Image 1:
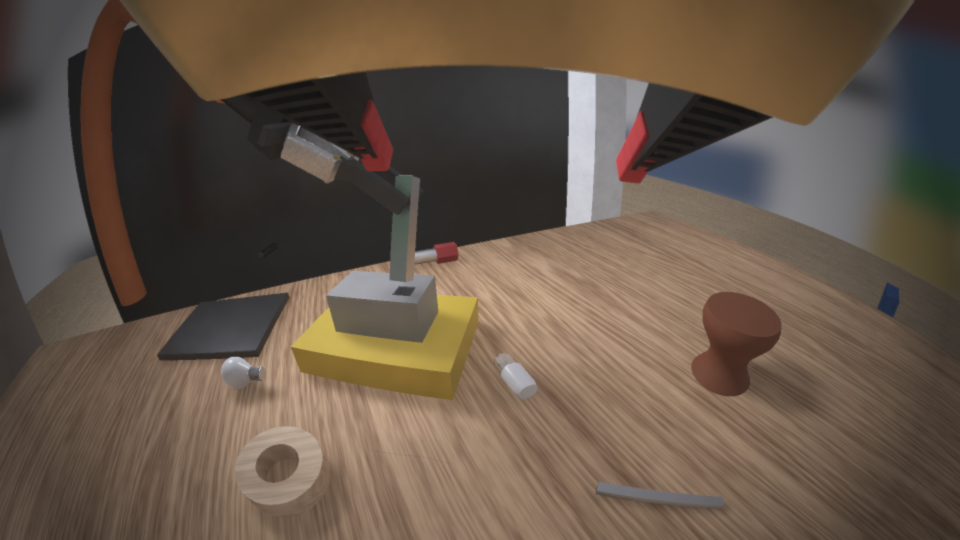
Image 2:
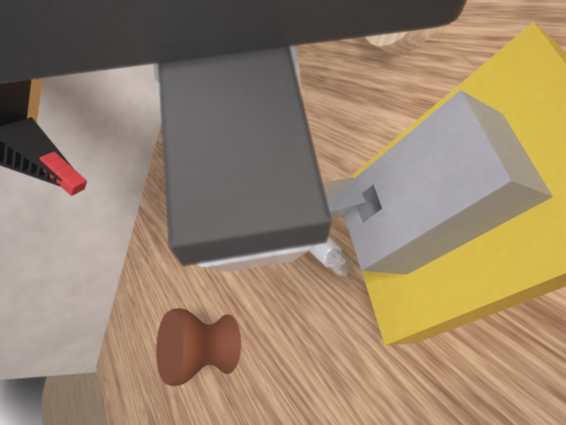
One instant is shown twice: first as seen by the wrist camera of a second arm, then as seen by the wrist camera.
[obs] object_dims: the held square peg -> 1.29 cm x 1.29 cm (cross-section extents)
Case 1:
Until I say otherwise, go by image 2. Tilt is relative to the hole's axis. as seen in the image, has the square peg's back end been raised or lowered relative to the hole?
it's been lowered.
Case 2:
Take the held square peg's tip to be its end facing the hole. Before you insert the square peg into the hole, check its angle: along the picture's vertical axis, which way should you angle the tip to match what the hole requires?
Down
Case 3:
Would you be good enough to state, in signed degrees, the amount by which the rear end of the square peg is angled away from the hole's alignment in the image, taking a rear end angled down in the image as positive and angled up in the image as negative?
+16.2°
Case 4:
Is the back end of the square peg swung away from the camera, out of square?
No
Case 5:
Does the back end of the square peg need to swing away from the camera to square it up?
Yes
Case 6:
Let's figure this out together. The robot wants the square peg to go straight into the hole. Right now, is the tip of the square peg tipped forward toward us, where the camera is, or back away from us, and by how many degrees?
Back away from us, 10.9 degrees.
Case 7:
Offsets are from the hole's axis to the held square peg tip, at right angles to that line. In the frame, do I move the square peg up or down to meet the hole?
down
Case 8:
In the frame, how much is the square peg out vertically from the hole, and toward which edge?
2 mm, toward the top edge
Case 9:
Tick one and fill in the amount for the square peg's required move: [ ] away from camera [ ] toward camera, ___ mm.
Toward camera, 2 mm
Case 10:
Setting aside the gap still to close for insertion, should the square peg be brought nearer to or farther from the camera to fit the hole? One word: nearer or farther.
nearer
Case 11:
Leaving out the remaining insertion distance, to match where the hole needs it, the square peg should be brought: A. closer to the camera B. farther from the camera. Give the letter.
A
